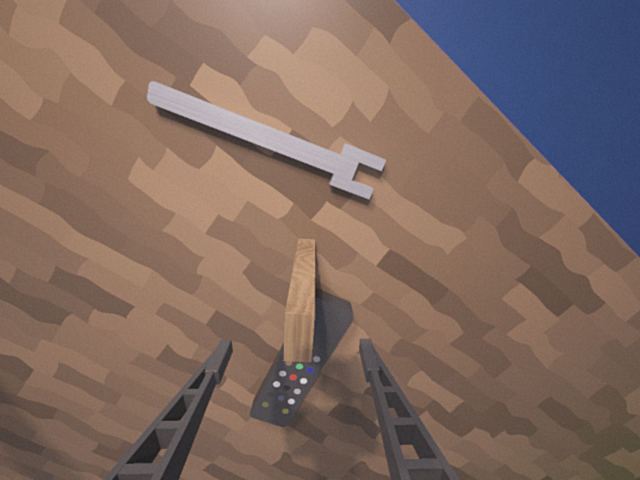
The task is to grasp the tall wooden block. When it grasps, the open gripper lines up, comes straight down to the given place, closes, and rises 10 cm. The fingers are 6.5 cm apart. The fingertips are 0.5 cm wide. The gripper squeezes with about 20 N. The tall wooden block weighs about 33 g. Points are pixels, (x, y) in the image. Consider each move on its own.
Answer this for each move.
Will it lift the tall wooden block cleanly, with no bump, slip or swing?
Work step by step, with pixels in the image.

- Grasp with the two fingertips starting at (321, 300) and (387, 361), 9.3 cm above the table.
Way in: a finger hits the tall wooden block at (314, 320).
Answer: No

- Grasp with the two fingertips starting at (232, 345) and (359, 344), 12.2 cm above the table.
Way in: clear.
Between the pads: nothing. They close 0.4 cm short of it.
Answer: No

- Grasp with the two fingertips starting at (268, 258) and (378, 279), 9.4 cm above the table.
Way in: clear.
Between the pads: nothing. They close 1.3 cm to the side of it.
Answer: No

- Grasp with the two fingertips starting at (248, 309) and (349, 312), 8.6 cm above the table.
Way in: clear.
The fingers overlap it by 3.2 cm from their tips.
Width at the pads: 1.5 cm
Once gripped, the pads press on it head-on.
Weight: about 33 g
Center of mass: (303, 284), 0.4 cm horizontally from the middle of where it's gripped
The pads can hold that.
Answer: Yes

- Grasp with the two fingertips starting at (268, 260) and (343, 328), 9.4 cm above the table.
Way in: clear.
The fingers overlap it by 2.4 cm from their tips.
They meet a corner or a slope.
That's too steep for friction to hold.
Answer: No

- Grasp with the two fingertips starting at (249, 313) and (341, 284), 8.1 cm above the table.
Way in: clear.
The fingers overlap it by 3.7 cm from their tips.
Width at the pads: 1.8 cm
Once gripped, the pads press on it head-on.
Weight: about 33 g
Center of mass: (303, 284), 0.2 cm horizontally from the middle of where it's gripped
The pads can hold that.
Answer: Yes
